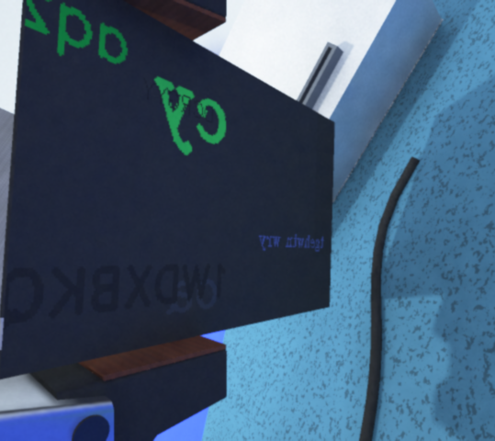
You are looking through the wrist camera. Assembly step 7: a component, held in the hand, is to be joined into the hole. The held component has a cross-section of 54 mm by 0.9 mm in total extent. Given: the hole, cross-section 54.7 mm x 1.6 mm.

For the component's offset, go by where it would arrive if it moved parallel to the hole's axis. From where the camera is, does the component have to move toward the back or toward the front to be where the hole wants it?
back

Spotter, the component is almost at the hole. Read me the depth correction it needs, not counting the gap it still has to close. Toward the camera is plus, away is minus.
-30.7 mm

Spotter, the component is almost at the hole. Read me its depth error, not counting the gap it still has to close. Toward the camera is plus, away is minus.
+30.7 mm

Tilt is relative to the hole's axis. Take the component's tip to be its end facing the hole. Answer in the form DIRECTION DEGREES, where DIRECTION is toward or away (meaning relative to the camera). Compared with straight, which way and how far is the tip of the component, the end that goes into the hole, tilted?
toward 2

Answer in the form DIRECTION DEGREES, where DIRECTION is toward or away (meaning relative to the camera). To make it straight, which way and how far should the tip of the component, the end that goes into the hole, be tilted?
away 2

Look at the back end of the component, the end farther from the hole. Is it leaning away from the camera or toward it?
Away

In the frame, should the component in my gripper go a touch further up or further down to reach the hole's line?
up

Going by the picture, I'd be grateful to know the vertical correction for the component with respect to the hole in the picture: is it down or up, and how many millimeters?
Up, 22.8 mm

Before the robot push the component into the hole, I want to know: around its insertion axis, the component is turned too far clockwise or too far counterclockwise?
Too far counterclockwise

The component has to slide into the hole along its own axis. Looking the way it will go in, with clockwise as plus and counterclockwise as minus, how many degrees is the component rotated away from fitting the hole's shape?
-33°
